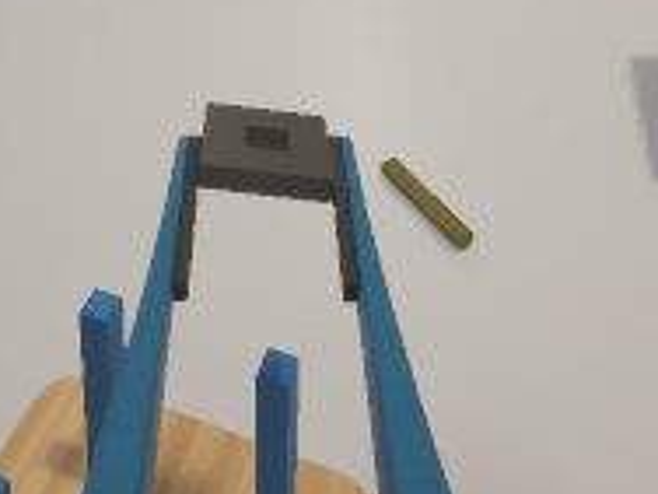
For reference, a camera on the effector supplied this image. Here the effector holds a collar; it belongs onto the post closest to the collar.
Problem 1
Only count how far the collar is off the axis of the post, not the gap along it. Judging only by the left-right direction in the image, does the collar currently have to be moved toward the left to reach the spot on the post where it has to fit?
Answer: No
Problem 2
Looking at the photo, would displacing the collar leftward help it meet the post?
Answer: No
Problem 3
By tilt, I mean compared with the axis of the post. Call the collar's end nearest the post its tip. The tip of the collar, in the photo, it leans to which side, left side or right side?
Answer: left
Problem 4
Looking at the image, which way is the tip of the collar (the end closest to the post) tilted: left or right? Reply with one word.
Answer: left
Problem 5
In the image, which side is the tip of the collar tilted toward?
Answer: Left
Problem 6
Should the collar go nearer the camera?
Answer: No
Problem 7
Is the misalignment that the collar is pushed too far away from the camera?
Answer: No
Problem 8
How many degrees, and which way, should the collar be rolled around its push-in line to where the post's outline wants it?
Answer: 21° clockwise.
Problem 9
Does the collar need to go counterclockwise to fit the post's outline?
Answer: No
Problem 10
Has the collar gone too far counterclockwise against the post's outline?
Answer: Yes
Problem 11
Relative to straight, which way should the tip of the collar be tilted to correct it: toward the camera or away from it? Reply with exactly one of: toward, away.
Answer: away
